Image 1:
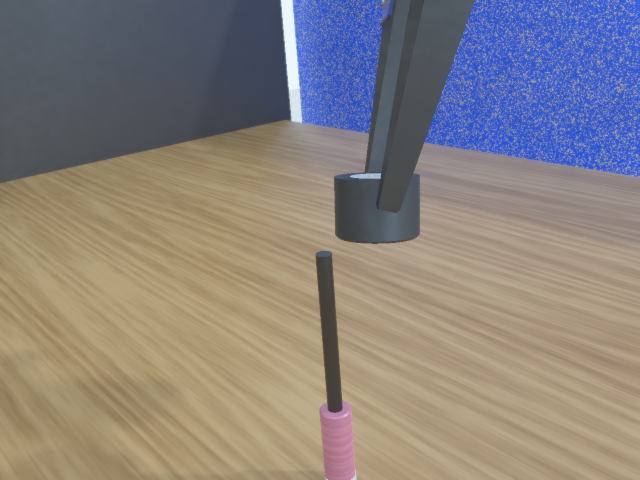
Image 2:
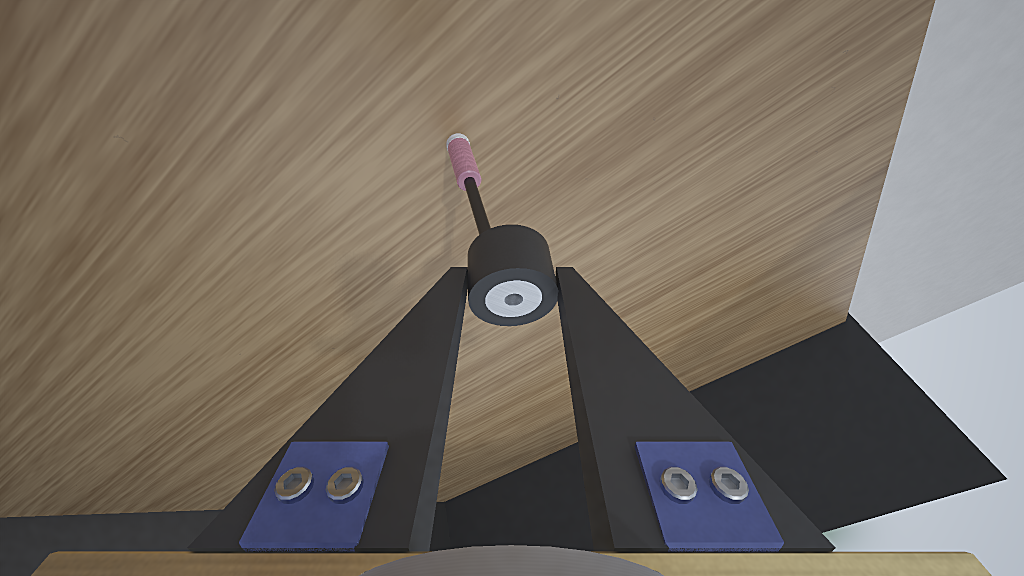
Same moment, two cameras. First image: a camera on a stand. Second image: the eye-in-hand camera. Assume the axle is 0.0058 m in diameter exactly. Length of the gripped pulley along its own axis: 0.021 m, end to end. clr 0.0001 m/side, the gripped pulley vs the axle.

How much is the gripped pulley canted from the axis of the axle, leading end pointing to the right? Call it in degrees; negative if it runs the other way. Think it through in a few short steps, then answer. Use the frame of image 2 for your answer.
Leading end at (508, 254)
20 mm back along its center line: (513, 298)
If it were straight, that would be at (523, 299)
The difference has a component of 9.5 px to the left
At about 3.11 px/mm, that's 9.5 / 3.11 = 3.1 mm
Its back end leans asin(3.1 / 20) = 9° that way, so its leading end points to the right
=> 9

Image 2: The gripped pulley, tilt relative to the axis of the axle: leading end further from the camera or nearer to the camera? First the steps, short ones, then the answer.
If it were straight, the gripped pulley would be seen about 49° from end-on
It's seen about 44° from end-on
Its back end leans 49 - 44 = 5° nearer to the camera, so its leading end points further from the camera
=> Further

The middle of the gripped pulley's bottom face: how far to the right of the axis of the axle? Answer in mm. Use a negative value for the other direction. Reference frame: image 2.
5.9

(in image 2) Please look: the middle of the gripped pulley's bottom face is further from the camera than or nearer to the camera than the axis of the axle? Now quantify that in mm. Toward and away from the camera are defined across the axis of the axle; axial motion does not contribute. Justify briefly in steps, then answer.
Image 2: leading end at (508, 254), axle at (499, 277)
Image 1: leading end at (377, 235), axle at (323, 253)
Let g be the gap along the axis, d the offset away from image 2's camera, and s the offset to the right in image 2
s ≈ 5.9 mm
In image 2 it looks -6.8 mm out along the axis: 0.79 g + 0.62 d - 0.01 s = -6.8
In image 1 it looks 18.9 mm across the axis (right is positive): -0.97 d + 0.26 s = 18.9
Solving: g = 5.5 mm, d = -17.9 mm
=> 17.9 mm nearer
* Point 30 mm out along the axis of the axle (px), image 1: (317, 170)
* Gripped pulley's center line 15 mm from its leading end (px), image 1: (377, 192)
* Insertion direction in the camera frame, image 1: [0.07, 0.93, 0.35]
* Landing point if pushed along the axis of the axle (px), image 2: (504, 243)
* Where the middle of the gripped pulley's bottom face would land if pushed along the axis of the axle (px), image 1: (378, 250)

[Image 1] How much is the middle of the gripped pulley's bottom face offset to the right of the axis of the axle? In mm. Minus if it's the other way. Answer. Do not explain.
18.9

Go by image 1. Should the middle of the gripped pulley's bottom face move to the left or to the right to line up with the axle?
Left
